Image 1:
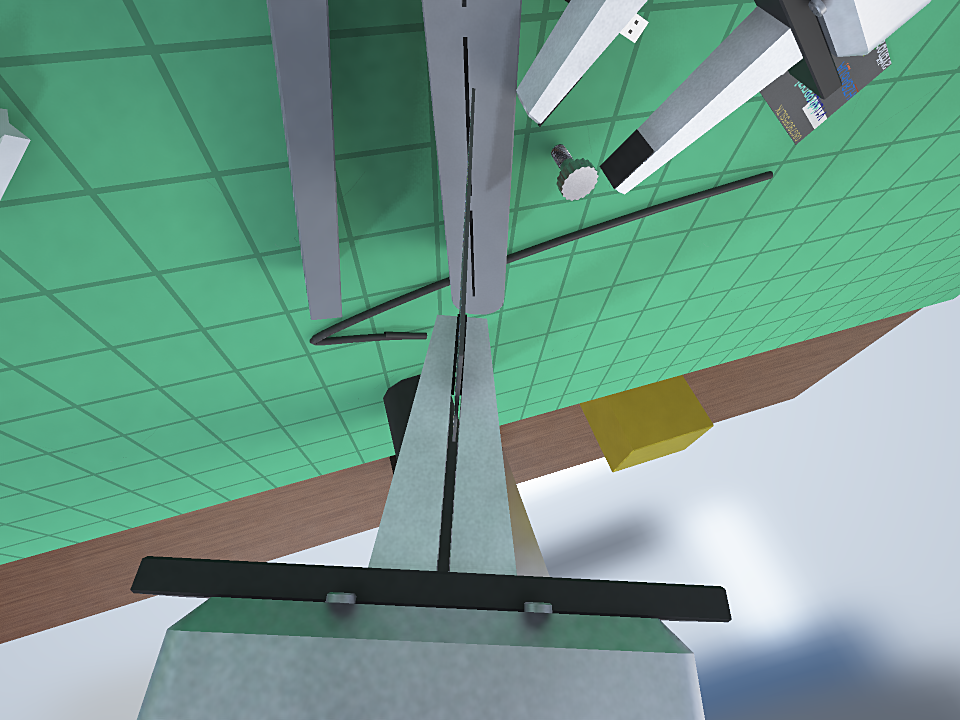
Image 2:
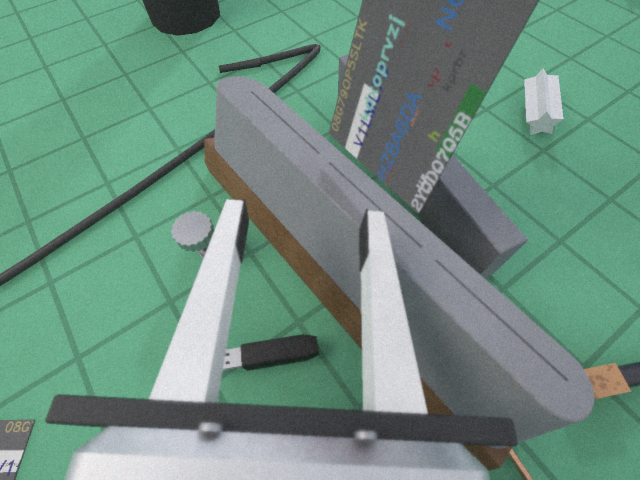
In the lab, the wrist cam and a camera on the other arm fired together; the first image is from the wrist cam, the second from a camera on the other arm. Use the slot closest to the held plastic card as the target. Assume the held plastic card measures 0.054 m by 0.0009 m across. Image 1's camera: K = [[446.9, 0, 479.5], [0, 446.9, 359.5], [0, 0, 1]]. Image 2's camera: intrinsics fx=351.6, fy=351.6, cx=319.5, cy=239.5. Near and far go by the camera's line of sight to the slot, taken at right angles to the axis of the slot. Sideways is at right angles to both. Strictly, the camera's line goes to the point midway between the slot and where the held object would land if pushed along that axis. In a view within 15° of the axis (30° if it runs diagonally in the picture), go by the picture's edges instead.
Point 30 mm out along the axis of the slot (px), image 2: (403, 139)
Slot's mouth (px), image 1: (468, 128)
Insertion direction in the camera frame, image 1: [0.04, -0.86, 0.51]
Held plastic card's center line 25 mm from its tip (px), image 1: (465, 223)
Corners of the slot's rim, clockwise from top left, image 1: (463, 40), (467, 40), (472, 193), (468, 193)
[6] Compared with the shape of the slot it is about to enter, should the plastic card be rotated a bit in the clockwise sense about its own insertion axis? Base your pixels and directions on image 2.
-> No
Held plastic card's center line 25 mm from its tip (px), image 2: (392, 110)
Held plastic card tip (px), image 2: (369, 170)
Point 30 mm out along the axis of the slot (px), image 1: (462, 187)
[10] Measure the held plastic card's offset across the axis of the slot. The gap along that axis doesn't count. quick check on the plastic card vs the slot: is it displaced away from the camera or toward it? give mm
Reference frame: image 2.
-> away from the camera, 2.7 mm
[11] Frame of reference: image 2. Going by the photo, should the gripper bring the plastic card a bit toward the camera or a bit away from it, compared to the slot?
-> A bit toward the camera, 2.7 mm.
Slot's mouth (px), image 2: (372, 201)
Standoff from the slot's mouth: 11.6 mm
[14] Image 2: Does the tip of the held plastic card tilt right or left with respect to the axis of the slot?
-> Right
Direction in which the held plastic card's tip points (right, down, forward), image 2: [-0.21, 0.67, 0.71]
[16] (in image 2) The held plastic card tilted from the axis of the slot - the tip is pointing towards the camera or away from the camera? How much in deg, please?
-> 0°
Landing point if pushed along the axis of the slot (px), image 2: (360, 192)
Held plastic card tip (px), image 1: (468, 168)
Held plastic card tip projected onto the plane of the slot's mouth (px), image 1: (470, 147)
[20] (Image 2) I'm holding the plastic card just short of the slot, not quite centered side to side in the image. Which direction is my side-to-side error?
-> Leftward.
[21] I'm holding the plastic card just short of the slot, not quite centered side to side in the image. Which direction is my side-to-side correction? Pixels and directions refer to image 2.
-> Rightward.
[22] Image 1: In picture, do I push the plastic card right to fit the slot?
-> No
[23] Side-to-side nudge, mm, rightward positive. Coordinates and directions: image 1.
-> -1.3 mm
